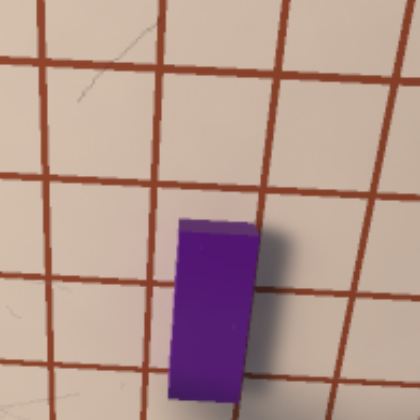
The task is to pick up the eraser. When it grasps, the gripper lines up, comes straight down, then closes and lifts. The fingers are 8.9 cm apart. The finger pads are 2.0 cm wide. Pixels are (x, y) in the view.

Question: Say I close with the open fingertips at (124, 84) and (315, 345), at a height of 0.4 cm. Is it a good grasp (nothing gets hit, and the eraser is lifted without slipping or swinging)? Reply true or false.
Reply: false
